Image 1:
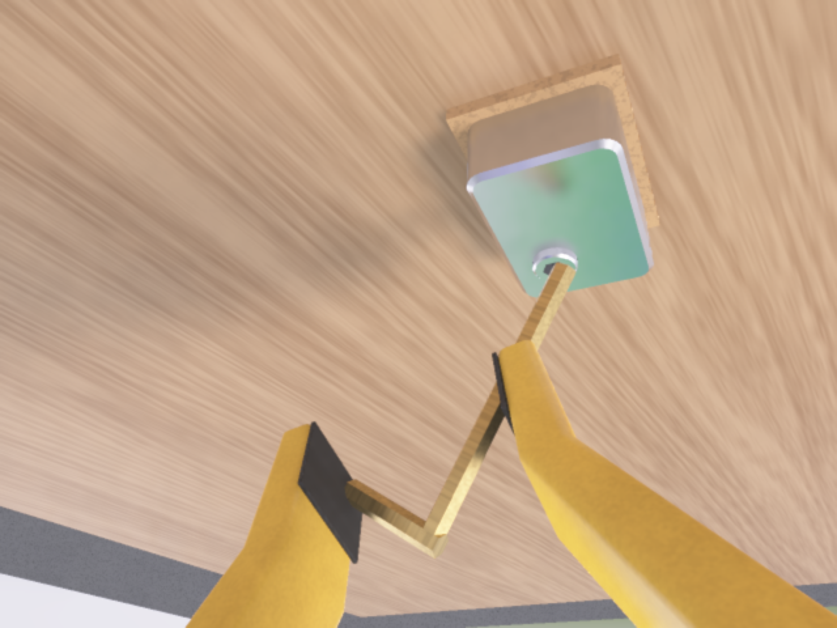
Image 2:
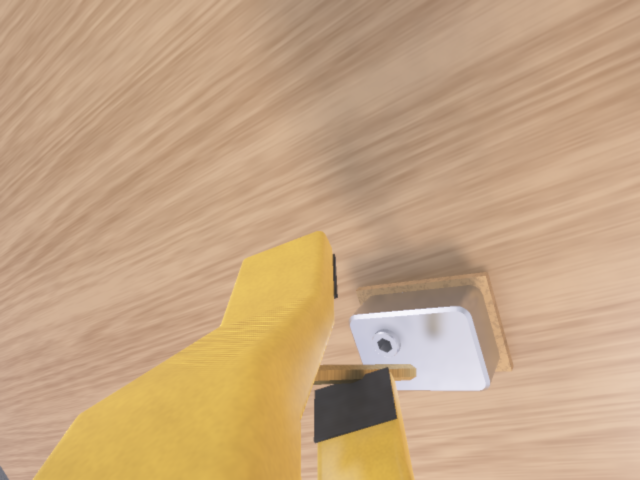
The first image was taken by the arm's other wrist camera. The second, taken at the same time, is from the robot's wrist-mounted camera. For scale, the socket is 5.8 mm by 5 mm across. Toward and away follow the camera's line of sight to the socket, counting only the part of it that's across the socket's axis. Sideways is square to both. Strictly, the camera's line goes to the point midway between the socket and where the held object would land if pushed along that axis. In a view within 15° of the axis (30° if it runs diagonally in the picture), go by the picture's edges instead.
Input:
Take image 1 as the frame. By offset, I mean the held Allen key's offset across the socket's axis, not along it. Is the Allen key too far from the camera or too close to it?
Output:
Too close to the camera, by 12 mm.

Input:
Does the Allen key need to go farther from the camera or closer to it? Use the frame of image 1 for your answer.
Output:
Farther from the camera, by 12 mm.

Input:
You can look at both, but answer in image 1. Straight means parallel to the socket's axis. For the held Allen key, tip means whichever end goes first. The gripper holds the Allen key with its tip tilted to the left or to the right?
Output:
The tip is tilted to the right.

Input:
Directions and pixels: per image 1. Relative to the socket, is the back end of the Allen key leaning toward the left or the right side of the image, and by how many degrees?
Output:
Toward the left side, 29 degrees

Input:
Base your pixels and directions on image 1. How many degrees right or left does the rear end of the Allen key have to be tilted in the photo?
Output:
29° right.

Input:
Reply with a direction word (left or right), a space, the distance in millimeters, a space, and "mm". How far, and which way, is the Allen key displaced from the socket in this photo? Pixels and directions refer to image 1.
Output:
right 2 mm

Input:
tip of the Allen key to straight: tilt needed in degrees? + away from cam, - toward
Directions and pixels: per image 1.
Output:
+16°

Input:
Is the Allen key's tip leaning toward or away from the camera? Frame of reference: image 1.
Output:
It's leaning toward the camera.

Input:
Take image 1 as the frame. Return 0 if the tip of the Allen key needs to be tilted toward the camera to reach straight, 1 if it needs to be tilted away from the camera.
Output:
1
